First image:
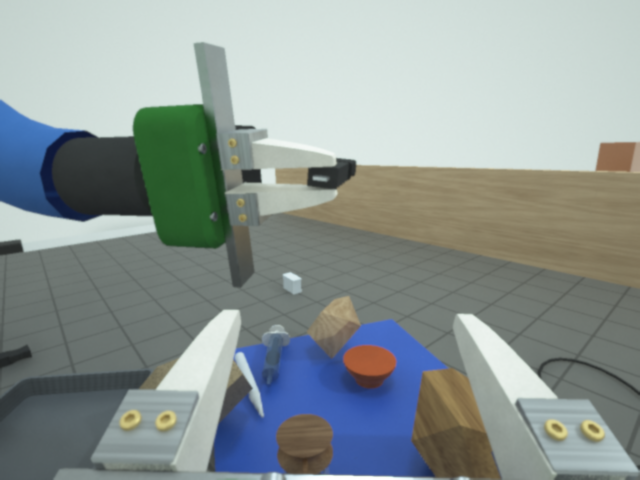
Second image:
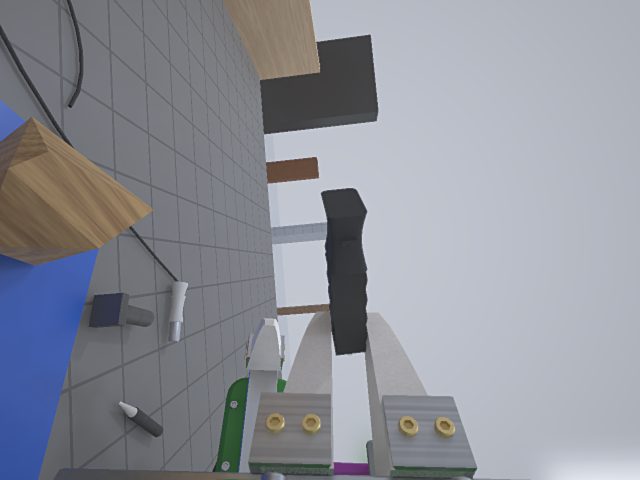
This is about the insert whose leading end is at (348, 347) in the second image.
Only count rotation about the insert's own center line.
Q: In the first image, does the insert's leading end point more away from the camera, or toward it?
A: Toward
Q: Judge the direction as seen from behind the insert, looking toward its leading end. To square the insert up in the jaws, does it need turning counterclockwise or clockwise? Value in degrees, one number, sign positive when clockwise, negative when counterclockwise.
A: +7
